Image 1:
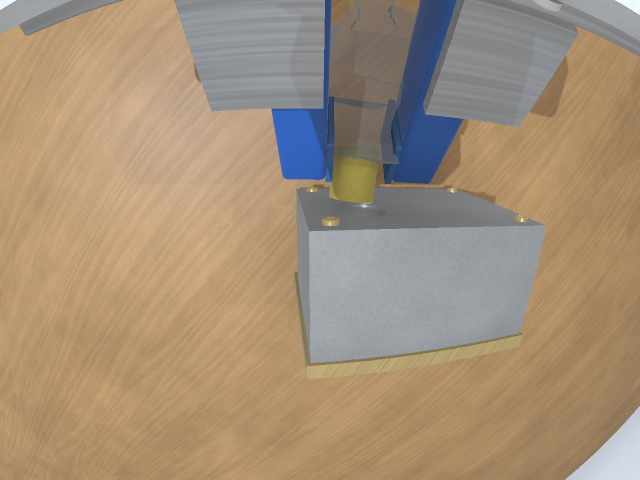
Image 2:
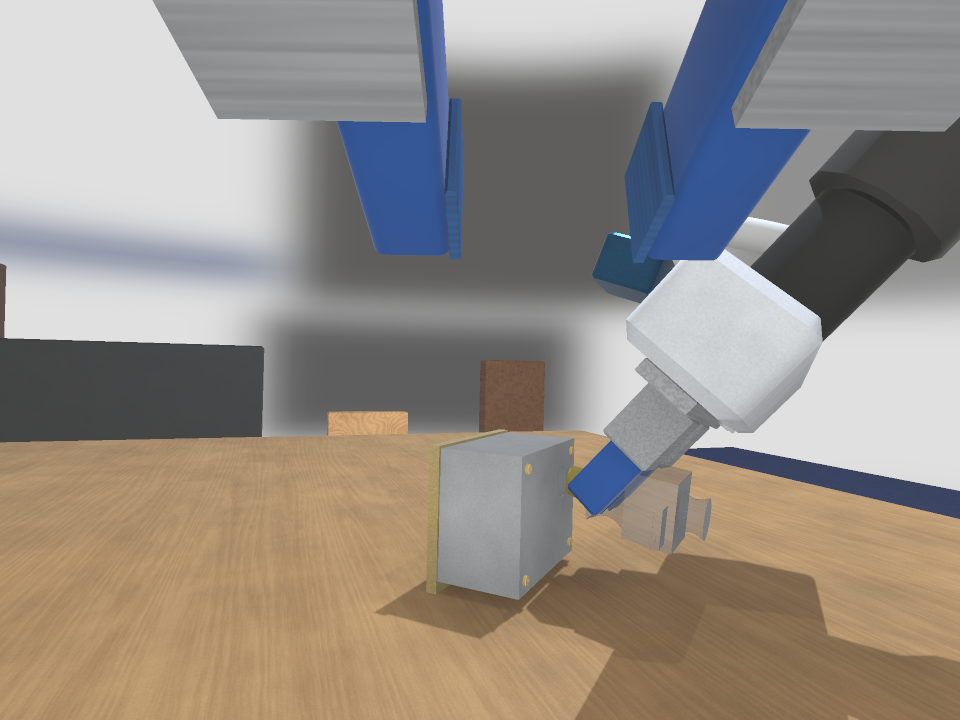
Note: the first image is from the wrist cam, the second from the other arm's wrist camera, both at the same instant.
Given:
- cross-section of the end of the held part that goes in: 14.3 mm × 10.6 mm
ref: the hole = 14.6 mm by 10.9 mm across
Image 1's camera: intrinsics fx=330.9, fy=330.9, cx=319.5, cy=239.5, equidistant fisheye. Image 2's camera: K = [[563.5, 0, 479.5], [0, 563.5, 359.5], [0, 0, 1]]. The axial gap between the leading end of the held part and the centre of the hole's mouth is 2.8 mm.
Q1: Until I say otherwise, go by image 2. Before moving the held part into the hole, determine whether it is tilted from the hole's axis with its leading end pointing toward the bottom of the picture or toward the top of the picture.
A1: up

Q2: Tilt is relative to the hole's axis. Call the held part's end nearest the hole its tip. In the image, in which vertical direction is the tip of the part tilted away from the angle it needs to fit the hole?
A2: Up

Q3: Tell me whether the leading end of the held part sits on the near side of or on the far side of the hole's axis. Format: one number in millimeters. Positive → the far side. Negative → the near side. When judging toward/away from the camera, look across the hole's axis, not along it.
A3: 4

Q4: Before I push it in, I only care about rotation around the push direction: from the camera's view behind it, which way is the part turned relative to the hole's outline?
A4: Counterclockwise

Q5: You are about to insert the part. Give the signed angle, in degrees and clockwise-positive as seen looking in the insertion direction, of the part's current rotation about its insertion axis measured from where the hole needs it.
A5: -9.3°

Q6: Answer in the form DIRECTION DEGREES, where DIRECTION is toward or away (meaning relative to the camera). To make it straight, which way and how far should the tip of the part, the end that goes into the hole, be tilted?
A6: toward 6.7

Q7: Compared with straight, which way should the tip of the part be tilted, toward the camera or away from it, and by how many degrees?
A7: Toward the camera, 6.7°

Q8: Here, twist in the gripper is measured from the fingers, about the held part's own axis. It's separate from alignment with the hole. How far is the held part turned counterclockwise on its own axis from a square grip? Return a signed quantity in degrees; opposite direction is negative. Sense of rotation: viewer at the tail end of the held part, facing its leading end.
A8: 17.1

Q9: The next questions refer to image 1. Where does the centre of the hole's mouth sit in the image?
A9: [365, 210]

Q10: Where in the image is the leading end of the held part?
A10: [350, 200]

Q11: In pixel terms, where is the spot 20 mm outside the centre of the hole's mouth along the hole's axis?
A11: [367, 137]

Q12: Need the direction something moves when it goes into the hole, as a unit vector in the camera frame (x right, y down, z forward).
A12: [0.00, 0.95, 0.32]

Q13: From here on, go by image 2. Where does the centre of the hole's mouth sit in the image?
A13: [562, 481]

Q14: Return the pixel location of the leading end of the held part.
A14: [571, 480]

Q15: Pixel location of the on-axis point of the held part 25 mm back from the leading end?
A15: [622, 495]

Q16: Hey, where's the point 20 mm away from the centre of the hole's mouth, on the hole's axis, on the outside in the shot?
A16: [605, 486]

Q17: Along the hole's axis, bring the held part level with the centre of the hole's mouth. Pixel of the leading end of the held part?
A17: [565, 479]

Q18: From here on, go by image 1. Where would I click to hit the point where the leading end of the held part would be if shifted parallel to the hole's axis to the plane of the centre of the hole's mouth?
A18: [349, 210]

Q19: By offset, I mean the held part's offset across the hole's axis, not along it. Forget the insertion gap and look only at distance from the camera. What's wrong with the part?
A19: Too close to the camera.

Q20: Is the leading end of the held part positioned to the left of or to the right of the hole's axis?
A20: left

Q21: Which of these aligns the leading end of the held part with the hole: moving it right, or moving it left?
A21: right
